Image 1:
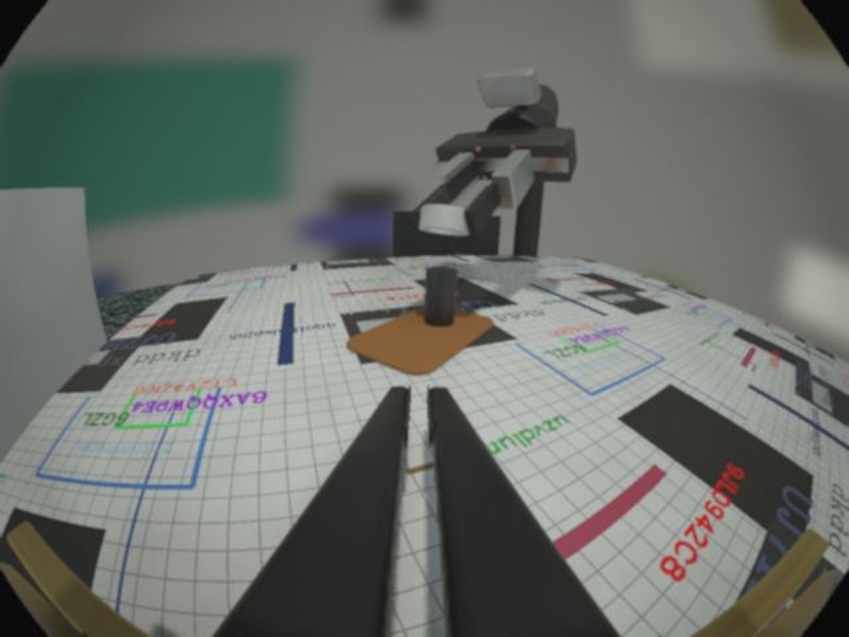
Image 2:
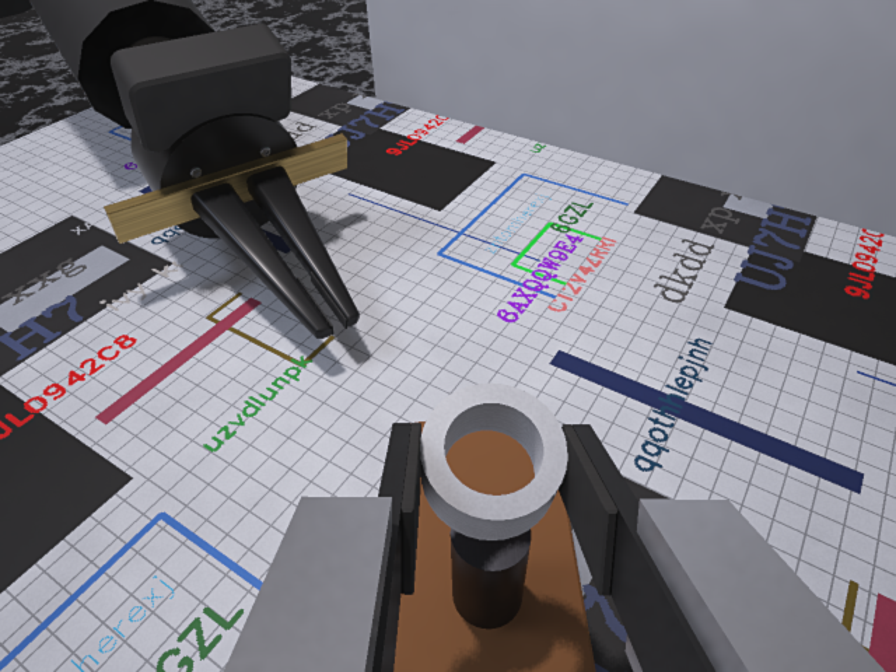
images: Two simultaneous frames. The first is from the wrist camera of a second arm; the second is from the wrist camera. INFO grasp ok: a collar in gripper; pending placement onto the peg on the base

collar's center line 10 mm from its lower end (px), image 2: [492, 455]
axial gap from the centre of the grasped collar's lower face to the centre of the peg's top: 26.7 mm
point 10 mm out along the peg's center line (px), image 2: [491, 512]
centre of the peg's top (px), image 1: [441, 269]
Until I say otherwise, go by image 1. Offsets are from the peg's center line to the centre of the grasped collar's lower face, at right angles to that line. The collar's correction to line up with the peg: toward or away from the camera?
Away
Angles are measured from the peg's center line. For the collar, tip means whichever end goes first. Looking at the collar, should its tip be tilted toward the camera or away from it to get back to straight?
away
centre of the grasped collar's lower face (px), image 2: [488, 472]
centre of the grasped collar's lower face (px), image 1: [443, 231]
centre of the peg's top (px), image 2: [490, 531]
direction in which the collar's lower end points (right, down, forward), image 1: [-0.11, 0.98, 0.16]
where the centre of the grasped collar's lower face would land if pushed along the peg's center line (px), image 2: [486, 527]
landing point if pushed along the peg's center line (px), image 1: [442, 270]
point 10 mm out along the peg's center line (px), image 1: [442, 255]
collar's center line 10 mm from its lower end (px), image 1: [445, 216]
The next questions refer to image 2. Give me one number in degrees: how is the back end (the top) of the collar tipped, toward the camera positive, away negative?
+11°
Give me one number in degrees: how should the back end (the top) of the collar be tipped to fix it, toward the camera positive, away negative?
-11°
